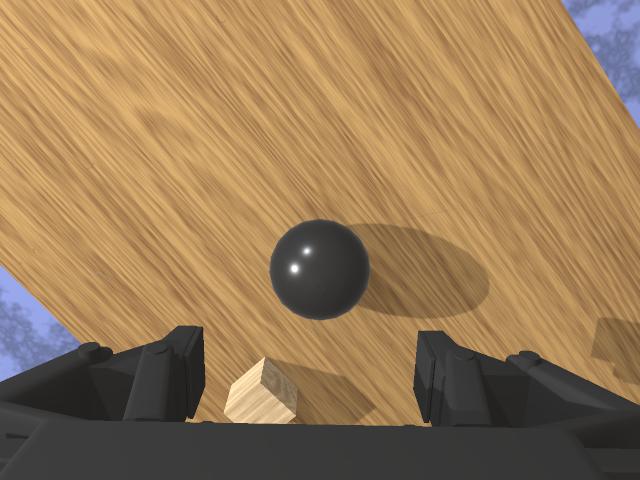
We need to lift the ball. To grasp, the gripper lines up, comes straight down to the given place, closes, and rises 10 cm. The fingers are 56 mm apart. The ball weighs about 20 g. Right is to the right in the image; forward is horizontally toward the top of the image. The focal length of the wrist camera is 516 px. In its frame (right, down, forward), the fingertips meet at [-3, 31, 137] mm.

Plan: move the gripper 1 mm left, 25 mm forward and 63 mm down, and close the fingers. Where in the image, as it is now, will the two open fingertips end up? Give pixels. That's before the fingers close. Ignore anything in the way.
[234, 210] and [385, 213]

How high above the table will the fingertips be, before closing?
26 mm

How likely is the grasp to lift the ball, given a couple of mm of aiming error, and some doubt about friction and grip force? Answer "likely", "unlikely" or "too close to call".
unlikely

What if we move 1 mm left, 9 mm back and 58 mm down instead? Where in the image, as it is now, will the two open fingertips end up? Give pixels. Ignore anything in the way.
[234, 300] and [381, 303]

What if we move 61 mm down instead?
[238, 275] and [385, 278]

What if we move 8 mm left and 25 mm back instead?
[182, 435] and [383, 439]

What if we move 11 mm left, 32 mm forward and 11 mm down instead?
[163, 229] and [371, 234]

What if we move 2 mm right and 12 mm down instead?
[220, 334] and [414, 338]

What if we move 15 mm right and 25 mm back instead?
[263, 437] and [463, 440]

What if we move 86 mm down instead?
[246, 255] and [378, 258]
